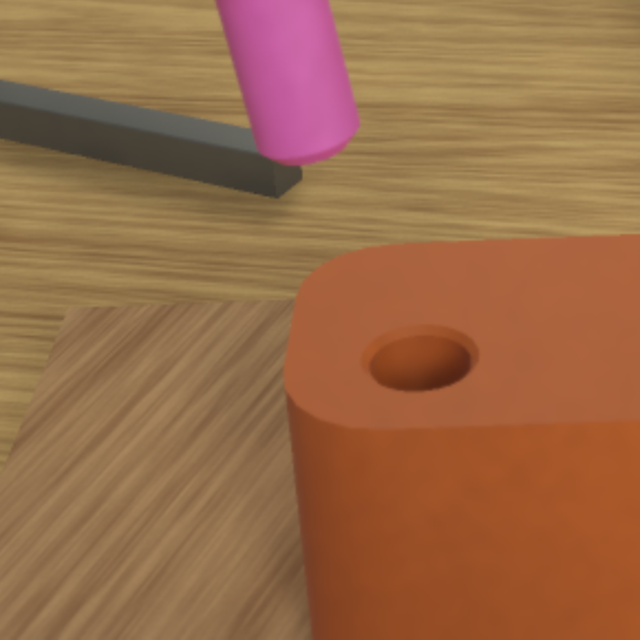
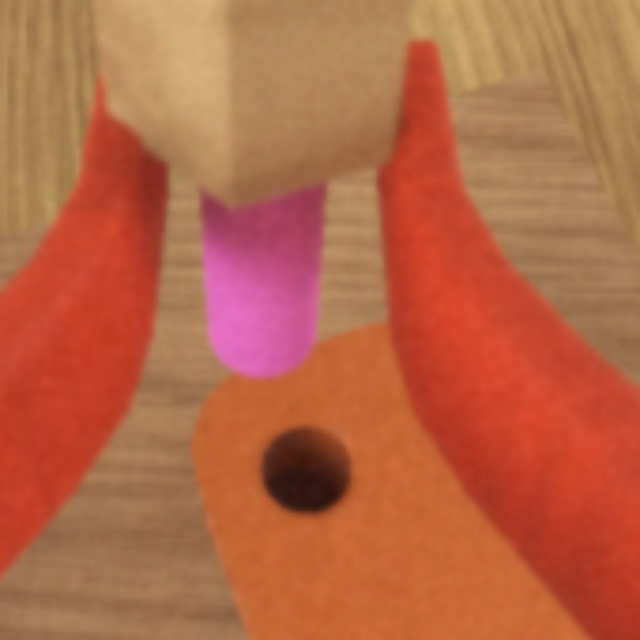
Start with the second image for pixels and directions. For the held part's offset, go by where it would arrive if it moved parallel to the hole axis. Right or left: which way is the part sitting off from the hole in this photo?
left
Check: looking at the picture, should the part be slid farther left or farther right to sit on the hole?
Farther right
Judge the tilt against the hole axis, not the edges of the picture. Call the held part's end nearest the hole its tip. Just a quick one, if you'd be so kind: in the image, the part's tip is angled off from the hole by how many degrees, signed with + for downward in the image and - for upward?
+10°
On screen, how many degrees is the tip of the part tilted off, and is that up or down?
10°, down
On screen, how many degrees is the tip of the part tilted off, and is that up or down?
10°, down
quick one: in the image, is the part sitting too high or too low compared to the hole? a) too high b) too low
a
